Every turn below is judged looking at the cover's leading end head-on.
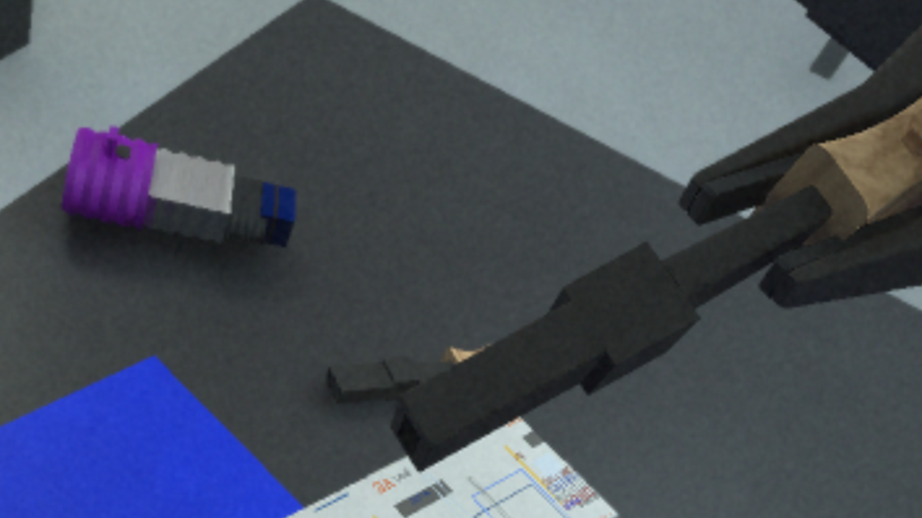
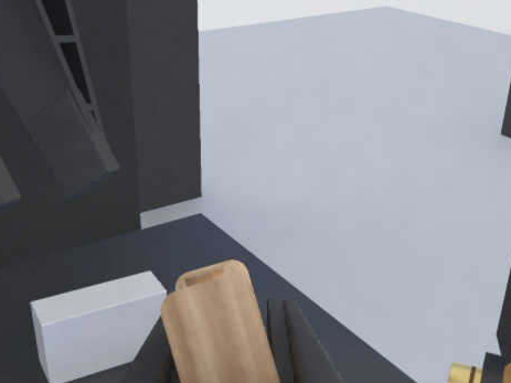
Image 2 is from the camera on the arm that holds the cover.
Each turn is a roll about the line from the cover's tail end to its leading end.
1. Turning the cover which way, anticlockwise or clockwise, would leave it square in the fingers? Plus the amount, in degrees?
16° anticlockwise

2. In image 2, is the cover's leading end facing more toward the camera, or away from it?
Away

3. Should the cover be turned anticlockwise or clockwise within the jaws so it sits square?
Anticlockwise
